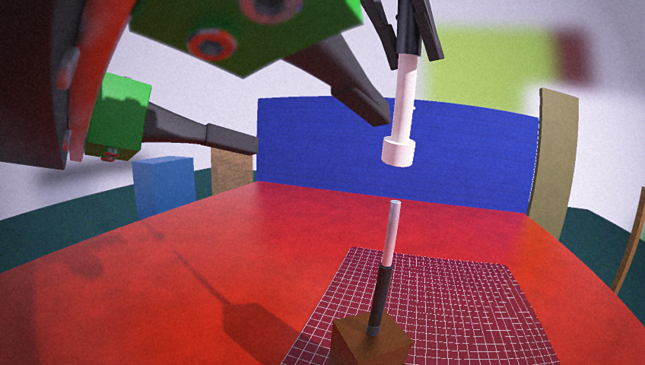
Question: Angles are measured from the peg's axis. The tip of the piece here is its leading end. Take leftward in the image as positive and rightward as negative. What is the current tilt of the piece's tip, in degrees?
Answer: 4°
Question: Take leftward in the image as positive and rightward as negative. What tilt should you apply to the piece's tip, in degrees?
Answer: -4°
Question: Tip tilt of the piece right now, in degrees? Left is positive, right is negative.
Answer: +4°
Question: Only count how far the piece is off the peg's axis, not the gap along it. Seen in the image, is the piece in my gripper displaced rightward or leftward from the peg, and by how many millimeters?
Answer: Leftward, 2 mm
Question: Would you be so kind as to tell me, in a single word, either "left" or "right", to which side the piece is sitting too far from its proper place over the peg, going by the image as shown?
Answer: left
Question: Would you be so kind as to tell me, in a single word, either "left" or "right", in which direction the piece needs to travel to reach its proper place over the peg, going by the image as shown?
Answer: right
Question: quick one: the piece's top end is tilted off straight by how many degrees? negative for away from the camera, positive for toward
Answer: +14°
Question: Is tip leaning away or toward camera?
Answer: away
